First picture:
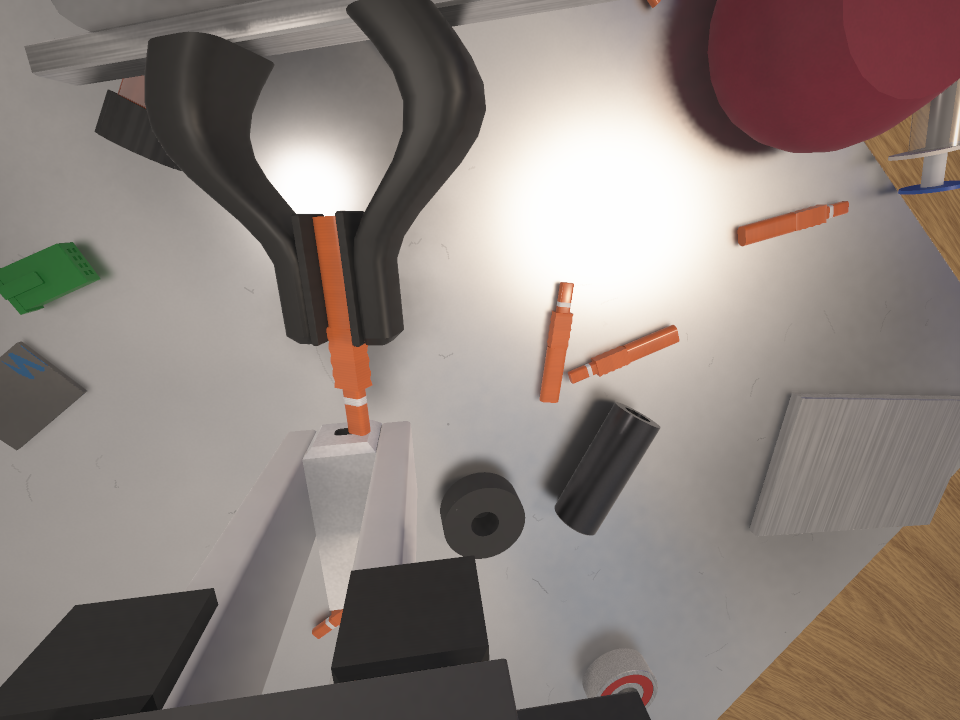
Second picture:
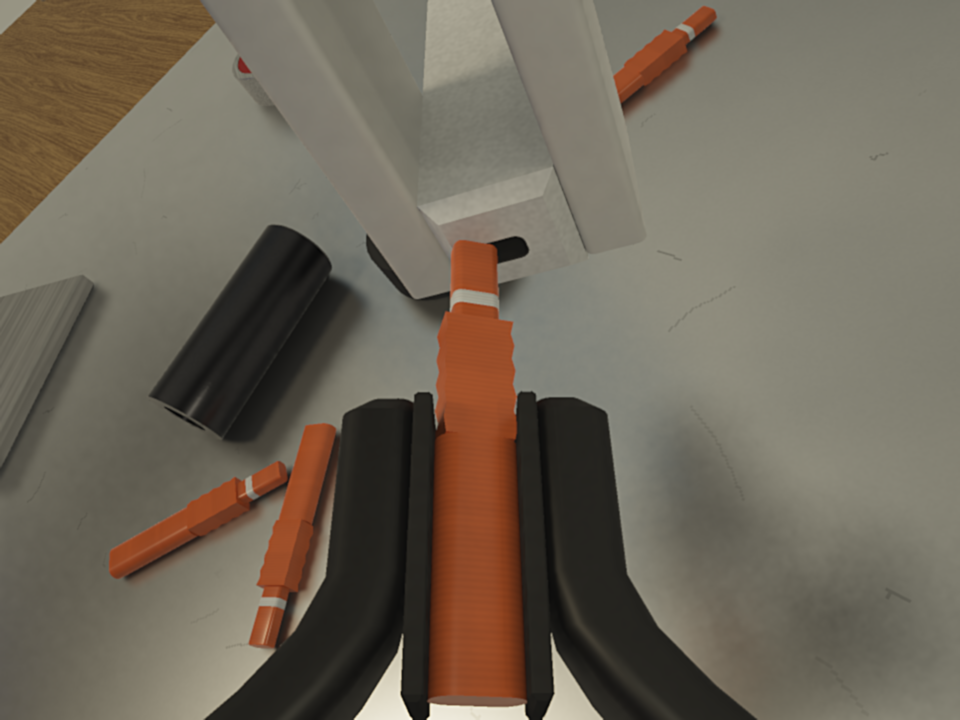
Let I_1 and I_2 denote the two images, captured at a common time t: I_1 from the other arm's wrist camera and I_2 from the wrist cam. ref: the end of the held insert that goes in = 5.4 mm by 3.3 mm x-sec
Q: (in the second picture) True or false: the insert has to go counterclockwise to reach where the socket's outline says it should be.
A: True.

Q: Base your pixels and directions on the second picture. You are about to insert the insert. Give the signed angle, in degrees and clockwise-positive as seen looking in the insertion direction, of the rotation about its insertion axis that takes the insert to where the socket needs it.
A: -35°

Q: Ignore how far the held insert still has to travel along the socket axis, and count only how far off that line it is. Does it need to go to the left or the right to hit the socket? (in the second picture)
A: right

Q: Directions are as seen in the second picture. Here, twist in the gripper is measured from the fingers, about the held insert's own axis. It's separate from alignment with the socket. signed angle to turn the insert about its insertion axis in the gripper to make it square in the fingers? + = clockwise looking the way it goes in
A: -14°

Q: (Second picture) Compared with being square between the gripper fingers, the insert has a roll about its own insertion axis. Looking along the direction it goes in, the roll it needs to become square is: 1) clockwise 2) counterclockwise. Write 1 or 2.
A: 2
